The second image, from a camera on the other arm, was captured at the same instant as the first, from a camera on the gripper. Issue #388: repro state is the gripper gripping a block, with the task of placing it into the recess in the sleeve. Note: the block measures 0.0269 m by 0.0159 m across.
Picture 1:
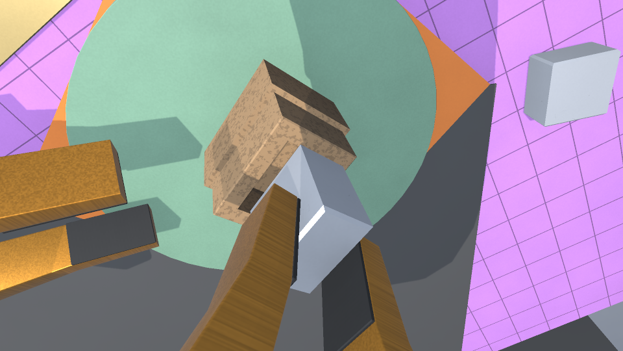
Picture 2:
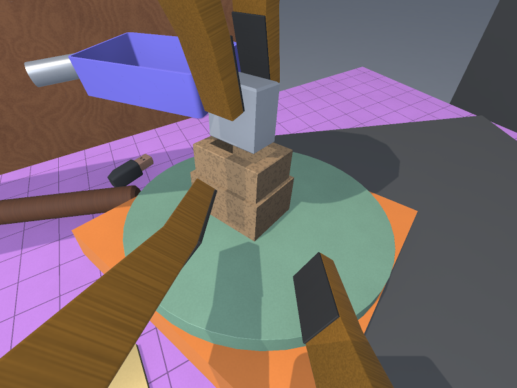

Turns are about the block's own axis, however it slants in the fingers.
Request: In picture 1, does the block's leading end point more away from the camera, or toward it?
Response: away

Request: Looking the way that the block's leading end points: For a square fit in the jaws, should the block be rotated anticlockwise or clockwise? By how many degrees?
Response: 0°
